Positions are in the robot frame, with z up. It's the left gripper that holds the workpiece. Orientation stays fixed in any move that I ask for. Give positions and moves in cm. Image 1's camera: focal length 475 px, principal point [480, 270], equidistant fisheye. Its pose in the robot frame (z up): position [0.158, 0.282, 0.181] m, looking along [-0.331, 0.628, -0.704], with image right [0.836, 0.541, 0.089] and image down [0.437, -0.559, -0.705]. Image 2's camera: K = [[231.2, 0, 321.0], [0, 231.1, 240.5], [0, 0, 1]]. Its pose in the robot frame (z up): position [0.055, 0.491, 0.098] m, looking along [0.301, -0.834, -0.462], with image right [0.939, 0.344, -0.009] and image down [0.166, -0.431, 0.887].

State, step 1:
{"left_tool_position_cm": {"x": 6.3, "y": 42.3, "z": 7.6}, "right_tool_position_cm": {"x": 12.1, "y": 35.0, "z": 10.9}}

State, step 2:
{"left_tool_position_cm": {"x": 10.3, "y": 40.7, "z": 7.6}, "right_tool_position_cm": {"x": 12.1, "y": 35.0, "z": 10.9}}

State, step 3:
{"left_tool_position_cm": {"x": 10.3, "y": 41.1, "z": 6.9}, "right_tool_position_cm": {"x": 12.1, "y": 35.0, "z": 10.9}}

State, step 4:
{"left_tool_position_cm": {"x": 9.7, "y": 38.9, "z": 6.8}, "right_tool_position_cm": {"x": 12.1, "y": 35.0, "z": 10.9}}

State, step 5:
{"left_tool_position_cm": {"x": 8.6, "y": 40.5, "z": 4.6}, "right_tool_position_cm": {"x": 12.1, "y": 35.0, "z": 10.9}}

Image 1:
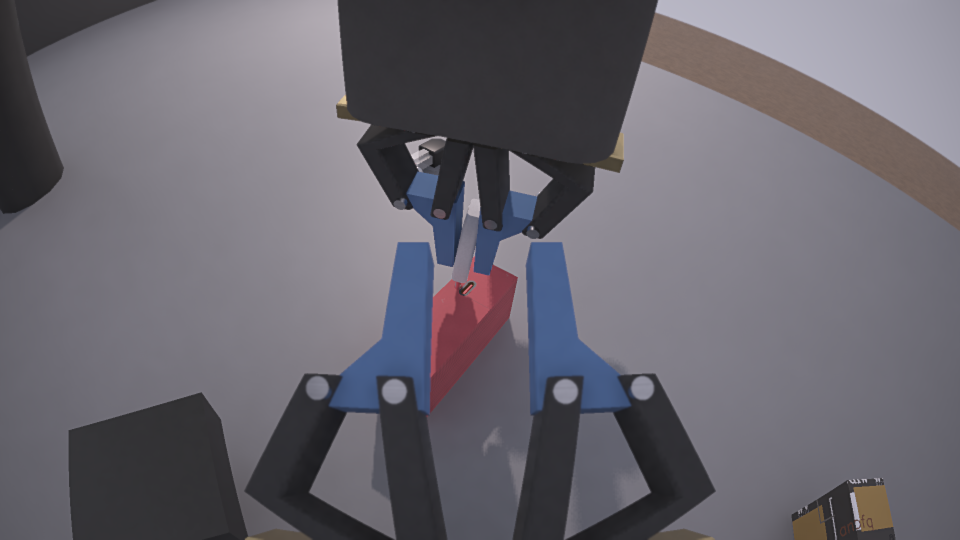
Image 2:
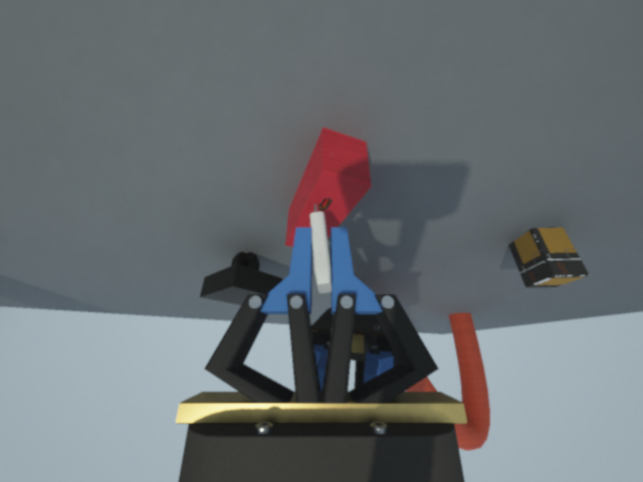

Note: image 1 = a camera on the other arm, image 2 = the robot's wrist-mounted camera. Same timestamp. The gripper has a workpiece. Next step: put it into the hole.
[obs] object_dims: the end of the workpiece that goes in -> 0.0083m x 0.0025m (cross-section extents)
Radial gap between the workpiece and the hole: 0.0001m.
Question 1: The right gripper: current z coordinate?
10.9 cm

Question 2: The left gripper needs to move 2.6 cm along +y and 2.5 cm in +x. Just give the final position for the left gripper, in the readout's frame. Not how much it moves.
{"x": 11.1, "y": 43.1, "z": 4.6}
